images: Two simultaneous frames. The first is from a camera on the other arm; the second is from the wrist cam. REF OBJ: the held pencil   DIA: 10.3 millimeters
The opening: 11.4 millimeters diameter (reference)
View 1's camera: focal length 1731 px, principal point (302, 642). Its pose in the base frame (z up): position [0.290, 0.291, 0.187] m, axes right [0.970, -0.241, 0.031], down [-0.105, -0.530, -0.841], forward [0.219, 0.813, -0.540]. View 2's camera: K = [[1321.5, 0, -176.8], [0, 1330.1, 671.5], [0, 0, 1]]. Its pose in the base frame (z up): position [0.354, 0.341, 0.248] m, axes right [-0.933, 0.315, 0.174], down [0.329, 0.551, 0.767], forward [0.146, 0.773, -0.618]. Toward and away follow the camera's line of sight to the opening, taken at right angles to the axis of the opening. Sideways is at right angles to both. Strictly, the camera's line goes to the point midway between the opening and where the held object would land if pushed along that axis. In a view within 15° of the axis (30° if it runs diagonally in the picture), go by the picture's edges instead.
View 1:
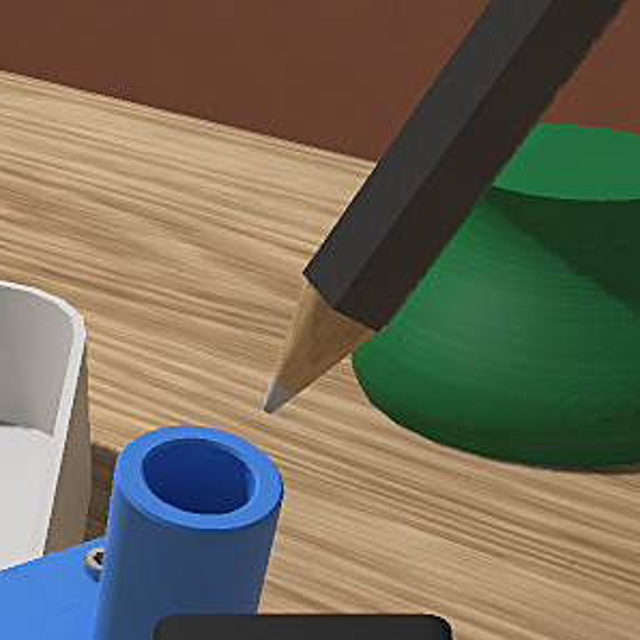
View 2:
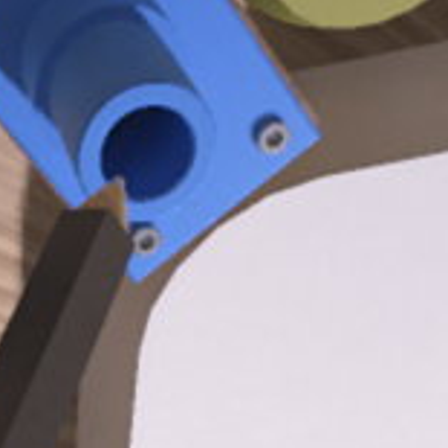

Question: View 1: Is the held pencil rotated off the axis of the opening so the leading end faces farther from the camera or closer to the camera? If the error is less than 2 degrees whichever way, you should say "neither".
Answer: Closer
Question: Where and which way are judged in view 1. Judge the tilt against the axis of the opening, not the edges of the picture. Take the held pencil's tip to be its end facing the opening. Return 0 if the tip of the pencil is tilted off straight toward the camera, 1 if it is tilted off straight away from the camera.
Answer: 0
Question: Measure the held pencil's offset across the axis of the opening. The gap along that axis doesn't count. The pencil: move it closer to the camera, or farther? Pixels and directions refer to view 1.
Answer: Farther
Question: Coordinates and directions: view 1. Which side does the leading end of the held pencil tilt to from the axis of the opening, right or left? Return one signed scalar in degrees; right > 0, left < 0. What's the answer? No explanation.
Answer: -22
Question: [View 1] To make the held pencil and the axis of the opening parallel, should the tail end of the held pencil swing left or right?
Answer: Left
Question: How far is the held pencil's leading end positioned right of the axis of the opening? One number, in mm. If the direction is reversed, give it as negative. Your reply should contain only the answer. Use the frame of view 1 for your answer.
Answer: +5.2
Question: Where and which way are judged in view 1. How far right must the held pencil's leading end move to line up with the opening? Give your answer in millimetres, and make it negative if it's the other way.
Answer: -5.2
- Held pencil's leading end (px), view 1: (267, 410)
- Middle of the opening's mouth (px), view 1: (200, 475)
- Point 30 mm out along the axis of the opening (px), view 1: (248, 215)
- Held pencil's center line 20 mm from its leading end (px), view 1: (383, 246)
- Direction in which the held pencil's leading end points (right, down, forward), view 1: [-0.54, 0.68, 0.49]
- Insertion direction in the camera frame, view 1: [-0.18, 0.71, 0.68]
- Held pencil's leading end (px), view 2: (119, 180)
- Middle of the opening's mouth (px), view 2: (146, 154)
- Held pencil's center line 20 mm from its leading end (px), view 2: (76, 275)
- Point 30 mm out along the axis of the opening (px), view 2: (200, 256)
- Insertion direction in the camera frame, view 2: [-0.01, -0.65, 0.76]
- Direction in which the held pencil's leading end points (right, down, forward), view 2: [0.36, -0.73, 0.59]
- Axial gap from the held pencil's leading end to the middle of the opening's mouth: 10.0 mm
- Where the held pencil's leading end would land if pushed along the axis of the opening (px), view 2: (104, 149)
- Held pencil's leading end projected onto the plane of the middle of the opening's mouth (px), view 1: (250, 489)
